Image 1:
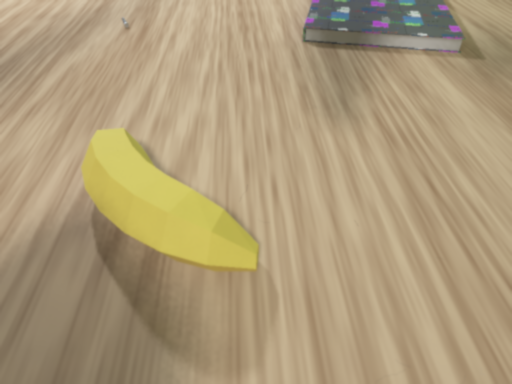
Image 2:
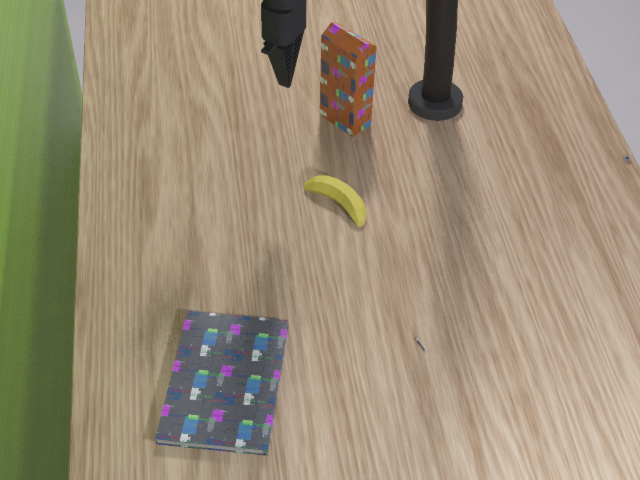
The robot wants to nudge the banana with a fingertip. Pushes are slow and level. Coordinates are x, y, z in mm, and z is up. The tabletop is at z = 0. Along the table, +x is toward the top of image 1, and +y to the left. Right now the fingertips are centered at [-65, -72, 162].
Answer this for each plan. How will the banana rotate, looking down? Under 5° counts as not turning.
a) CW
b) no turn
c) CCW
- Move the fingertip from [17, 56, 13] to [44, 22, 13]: a
